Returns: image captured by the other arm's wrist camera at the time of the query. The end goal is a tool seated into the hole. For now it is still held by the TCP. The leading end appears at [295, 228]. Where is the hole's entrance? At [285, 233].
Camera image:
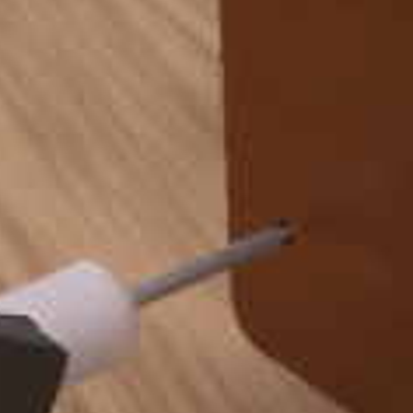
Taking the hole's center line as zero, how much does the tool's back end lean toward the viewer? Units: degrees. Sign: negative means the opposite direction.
-1

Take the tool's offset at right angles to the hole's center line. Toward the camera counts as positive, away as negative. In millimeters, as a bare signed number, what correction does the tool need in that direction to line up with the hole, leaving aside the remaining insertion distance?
-2.5

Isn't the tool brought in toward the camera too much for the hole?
Yes

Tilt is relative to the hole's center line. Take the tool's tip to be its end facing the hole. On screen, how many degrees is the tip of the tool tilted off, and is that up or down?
3°, up

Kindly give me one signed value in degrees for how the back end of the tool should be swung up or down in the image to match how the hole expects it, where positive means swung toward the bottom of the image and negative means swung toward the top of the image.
-3°
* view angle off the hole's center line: 58°

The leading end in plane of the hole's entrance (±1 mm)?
yes
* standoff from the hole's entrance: 0.2 mm
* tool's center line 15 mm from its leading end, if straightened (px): [175, 272]
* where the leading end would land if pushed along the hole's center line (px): [296, 228]
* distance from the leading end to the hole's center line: 2.5 mm
